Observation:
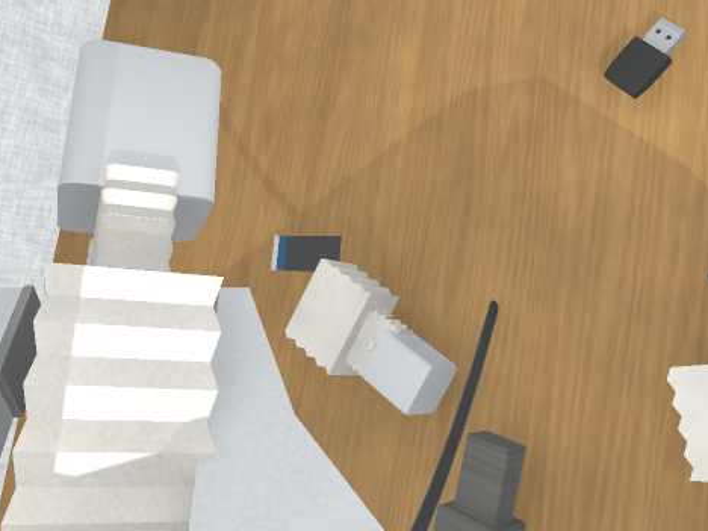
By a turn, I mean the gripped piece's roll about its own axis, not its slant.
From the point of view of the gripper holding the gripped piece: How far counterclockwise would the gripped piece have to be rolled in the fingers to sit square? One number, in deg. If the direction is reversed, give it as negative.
18
